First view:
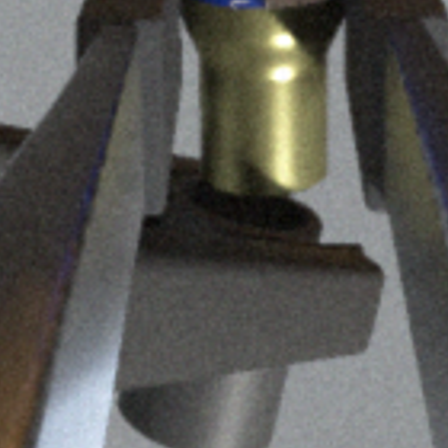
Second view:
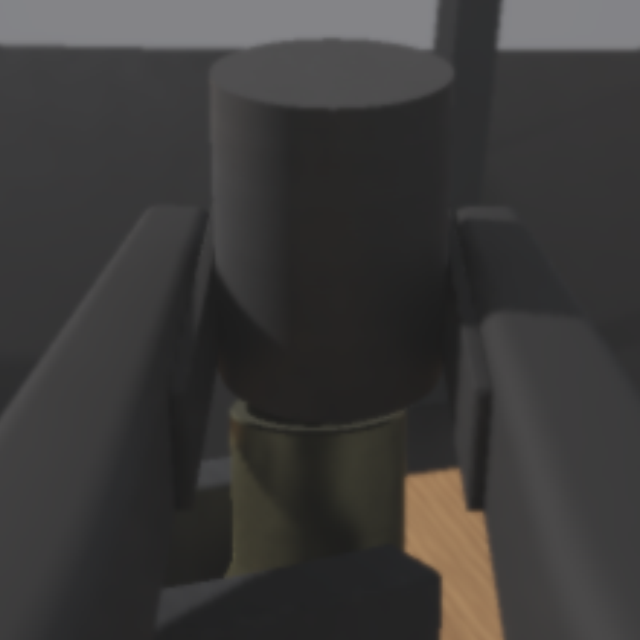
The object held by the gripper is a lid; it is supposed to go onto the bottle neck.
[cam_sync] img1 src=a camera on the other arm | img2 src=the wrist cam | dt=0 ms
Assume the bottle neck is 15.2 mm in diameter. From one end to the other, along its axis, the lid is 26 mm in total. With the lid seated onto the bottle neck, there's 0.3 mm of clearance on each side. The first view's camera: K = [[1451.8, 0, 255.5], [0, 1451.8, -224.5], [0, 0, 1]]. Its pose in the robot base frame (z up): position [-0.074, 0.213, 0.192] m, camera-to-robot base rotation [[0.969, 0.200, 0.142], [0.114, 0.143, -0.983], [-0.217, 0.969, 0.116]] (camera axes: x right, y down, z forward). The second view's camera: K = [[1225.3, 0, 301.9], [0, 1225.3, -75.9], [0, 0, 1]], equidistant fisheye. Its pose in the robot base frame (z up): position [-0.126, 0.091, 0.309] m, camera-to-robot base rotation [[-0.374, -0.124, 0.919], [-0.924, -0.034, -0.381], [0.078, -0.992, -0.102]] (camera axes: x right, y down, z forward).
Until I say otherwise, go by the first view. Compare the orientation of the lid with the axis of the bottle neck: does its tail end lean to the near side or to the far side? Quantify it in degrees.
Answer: 7° to the near side
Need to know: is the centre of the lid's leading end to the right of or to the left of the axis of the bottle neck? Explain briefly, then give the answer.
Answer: Leading end at (246, 203), bottle neck at (264, 170)
Gap along the axis ≈ 4.1 mm
Pushed straight on, it lands at (246, 170)
Its miss has a component of 18.1 px left
Scale that way ≈ 8.43 px/mm
Offset = 18.1 / 8.43 = 2.1 mm
So: Left
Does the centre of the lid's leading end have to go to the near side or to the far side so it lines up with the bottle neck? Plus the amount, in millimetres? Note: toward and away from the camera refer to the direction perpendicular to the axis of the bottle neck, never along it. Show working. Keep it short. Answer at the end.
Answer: The first view: leading end at (246, 203), bottle neck at (264, 170)
The second view: leading end at (330, 365), bottle neck at (317, 406)
Let g be the gap along the axis, d the offset away from the first view's camera, and s the offset to the right in the first view
s ≈ -2.2 mm
In the first view it looks 3.8 mm out along the axis: 0.92 g - 0.4 d = 3.8
In the second view it looks 1.2 mm across the axis (right is positive): 0.87 d - 0.49 s = 1.2
Solving: g = 4.2 mm, d = 0.1 mm
So: 0.1 mm to the near side
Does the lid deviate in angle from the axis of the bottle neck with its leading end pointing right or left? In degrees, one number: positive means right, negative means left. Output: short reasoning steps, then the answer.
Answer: Leading end at (246, 203)
20 mm back along its center line: (207, 366)
If it were straight, that would be at (248, 360)
The difference has a component of 41.2 px left
At about 8.33 px/mm, that's 41.2 / 8.33 = 4.9 mm
Its tail end leans asin(4.9 / 20) = 14° that way, so its leading end points right
So: 14
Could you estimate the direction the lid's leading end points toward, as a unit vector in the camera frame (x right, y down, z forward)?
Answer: [0.24, -0.97, -0.01]
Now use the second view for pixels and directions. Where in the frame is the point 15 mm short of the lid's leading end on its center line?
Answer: (331, 205)
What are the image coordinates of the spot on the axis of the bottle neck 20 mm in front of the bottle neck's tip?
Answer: (314, 180)
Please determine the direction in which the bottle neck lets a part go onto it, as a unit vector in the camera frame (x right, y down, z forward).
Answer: [0.01, 0.99, -0.11]
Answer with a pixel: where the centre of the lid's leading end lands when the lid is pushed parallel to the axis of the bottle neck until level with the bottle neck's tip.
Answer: (331, 411)
